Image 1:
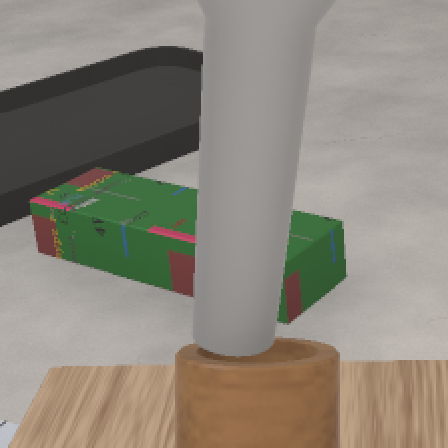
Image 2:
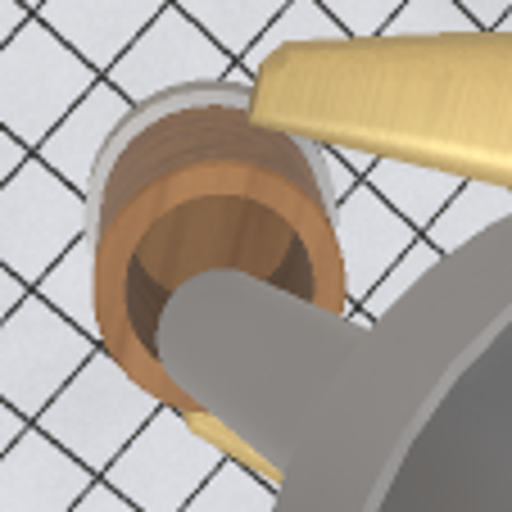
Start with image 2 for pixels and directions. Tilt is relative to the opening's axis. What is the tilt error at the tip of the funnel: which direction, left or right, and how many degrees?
Left, 19°

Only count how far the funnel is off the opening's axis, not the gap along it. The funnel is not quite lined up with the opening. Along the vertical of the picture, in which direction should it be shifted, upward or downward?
Upward

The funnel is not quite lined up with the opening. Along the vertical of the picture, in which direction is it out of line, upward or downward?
Downward

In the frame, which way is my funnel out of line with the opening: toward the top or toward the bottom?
bottom
